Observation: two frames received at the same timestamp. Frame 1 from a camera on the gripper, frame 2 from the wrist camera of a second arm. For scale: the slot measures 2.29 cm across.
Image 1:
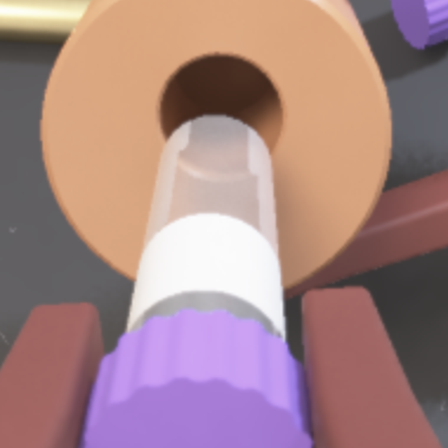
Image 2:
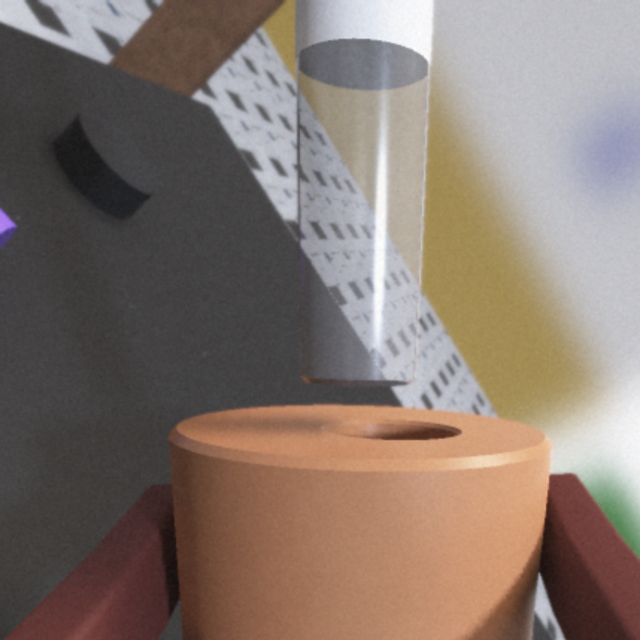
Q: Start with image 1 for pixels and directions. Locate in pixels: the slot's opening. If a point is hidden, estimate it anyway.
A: (221, 119)
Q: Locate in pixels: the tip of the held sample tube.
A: (215, 168)
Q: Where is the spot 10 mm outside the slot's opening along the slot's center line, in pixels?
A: (220, 136)
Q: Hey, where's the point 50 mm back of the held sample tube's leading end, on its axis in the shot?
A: (208, 290)
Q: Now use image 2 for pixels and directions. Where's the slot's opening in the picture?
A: (391, 428)
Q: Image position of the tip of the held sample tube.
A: (357, 381)
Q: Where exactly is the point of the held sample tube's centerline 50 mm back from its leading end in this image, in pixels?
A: (363, 42)
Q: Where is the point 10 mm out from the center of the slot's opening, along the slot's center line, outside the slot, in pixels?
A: (393, 369)
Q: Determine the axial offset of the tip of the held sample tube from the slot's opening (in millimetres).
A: 7.5 mm
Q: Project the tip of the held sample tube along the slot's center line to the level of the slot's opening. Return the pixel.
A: (357, 425)
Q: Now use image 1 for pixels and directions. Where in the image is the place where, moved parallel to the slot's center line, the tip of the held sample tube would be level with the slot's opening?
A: (216, 155)
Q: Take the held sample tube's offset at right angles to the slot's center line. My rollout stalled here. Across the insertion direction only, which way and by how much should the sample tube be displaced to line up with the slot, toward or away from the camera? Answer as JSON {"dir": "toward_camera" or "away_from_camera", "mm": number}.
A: {"dir": "toward_camera", "mm": 6.9}
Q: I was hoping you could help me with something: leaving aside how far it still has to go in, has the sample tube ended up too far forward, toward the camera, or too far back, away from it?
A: back
